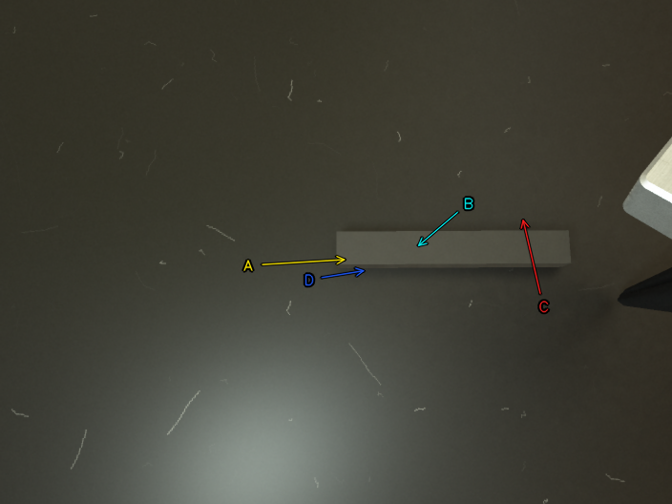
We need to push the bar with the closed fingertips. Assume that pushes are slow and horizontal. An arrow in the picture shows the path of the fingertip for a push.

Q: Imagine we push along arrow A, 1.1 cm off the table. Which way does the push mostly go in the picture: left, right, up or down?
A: right

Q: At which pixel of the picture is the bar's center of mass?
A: (451, 249)

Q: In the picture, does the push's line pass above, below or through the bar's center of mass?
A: Through it

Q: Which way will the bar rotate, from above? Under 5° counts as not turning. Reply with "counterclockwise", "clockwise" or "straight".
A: straight
